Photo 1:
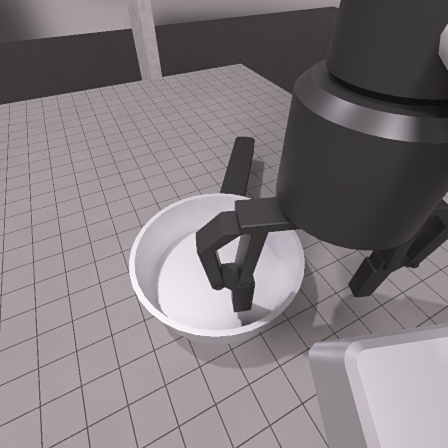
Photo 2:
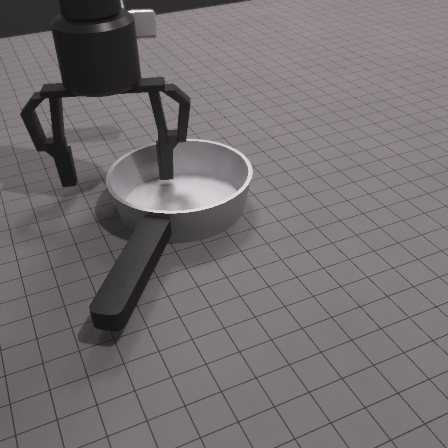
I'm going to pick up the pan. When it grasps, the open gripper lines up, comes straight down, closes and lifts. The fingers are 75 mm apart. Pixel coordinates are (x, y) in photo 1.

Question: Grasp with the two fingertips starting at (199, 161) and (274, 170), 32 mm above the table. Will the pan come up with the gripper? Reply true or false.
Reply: false
